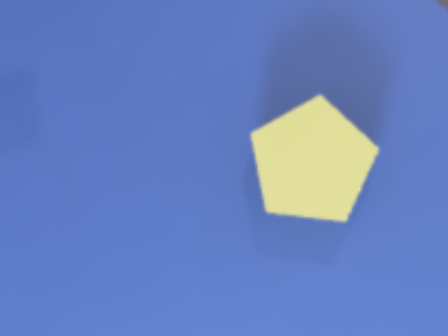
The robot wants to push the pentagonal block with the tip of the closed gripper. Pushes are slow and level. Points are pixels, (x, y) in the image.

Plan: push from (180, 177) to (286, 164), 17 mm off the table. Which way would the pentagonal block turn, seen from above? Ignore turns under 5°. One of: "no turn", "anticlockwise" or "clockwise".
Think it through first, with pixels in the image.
In the image, it goes mostly right.
The center of mass is at (313, 163).
The push's line passes through the center of mass.
Pushing right, through the center of mass, slides it with almost no turn.
Answer: no turn
